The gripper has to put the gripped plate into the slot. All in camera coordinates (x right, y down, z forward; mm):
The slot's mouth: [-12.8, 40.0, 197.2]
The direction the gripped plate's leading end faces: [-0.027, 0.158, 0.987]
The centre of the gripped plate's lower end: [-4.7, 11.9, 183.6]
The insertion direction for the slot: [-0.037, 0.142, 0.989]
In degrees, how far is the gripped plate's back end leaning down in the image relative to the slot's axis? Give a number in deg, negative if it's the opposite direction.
-1

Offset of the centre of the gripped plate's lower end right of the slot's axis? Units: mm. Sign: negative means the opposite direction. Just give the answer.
7.4

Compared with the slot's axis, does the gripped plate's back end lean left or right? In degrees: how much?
1° left

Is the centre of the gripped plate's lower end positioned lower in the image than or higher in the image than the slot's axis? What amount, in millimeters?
25.8 mm higher
